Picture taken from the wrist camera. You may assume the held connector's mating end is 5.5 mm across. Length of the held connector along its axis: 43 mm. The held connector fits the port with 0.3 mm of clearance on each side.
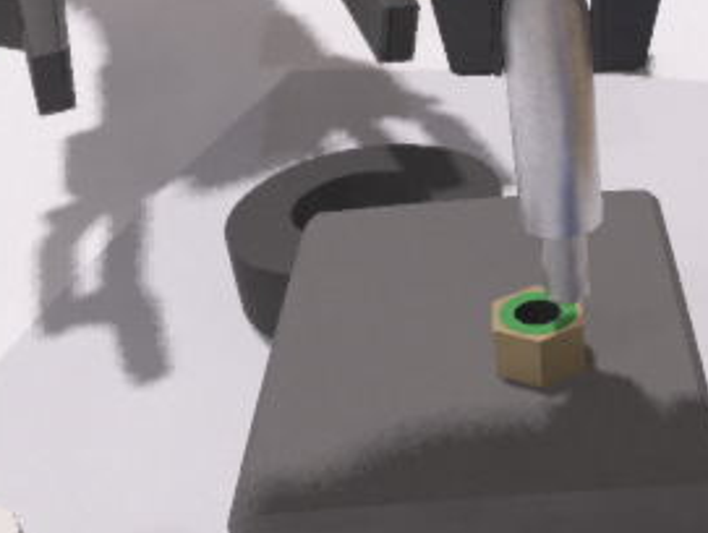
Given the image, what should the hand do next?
Move the held connector 3.9 mm left and 2.1 mm farther from the camera. Then push it straight in.
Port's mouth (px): [537, 312]
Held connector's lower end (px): [567, 296]
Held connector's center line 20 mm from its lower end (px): [556, 150]
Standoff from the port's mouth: 3.5 mm
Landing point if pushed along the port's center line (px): [568, 320]
